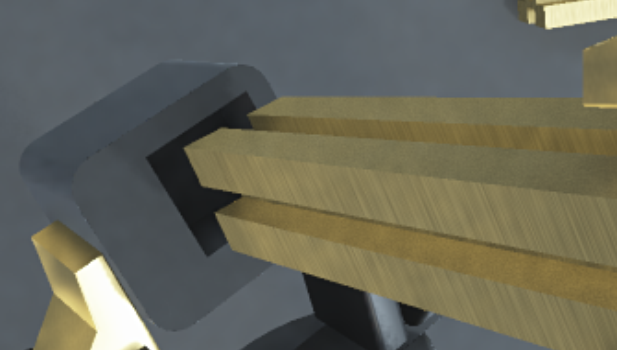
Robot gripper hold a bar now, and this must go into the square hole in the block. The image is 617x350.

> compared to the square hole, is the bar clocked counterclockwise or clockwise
clockwise
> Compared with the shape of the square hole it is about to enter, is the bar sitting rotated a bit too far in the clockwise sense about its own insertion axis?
Yes
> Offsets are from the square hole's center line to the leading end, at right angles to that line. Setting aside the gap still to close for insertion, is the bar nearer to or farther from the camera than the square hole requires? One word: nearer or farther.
farther
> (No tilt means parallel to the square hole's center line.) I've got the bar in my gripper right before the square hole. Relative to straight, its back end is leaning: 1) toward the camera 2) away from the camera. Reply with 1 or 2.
1
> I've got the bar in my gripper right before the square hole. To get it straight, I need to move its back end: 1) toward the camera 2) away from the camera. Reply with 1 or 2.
2
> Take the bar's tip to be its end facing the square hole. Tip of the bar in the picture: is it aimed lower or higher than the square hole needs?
lower
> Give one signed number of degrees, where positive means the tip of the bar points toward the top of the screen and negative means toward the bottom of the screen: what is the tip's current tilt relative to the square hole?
-2
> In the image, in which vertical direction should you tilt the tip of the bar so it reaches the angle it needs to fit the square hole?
Up
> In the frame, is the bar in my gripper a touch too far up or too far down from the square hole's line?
up
